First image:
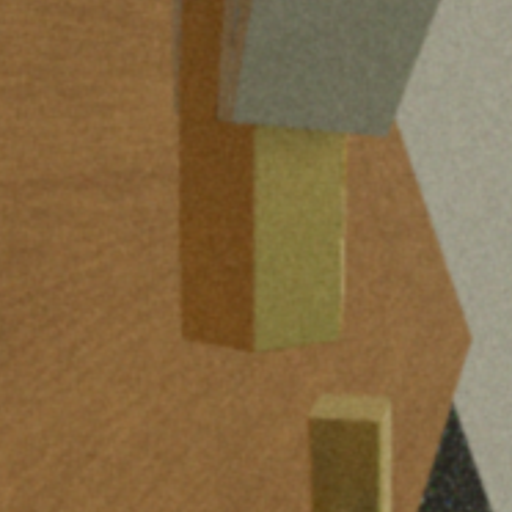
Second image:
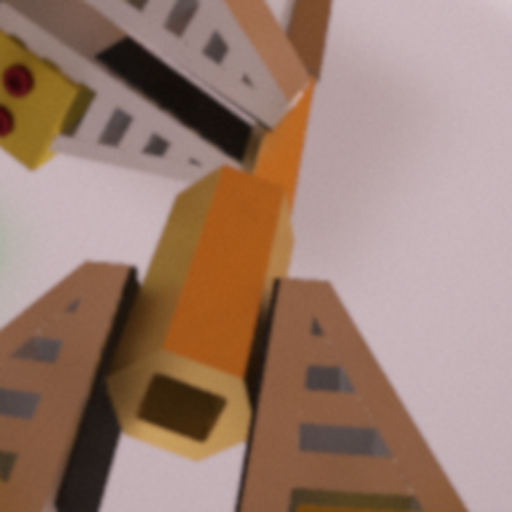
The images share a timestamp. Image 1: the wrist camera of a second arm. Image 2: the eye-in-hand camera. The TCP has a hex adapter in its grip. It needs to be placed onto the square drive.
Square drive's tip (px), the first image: (350, 406)
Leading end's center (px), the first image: (265, 329)
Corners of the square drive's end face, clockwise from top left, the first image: (321, 393), (392, 397), (381, 421), (306, 417)
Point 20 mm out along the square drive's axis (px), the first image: (351, 171)
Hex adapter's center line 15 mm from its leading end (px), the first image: (266, 140)
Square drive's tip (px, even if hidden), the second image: (255, 233)
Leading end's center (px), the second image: (236, 216)
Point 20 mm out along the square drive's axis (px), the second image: (230, 341)
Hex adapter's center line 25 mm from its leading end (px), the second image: (191, 371)
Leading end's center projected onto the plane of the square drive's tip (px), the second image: (245, 180)
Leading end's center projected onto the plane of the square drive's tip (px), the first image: (268, 421)
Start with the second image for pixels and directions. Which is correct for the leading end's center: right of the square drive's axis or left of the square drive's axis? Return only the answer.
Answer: Left
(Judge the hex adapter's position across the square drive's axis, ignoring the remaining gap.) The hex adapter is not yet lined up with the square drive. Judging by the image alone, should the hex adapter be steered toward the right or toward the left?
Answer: Toward the right
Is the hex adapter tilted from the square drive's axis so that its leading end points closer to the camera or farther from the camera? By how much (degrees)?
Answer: Closer, 1°
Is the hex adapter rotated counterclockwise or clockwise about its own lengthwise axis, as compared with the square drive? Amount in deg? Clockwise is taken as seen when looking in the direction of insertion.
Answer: Counterclockwise, 9°
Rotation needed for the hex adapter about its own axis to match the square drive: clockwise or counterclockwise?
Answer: Clockwise
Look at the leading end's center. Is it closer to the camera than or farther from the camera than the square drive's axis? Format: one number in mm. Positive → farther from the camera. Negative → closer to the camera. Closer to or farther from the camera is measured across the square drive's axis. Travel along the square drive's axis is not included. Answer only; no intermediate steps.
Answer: -7.2
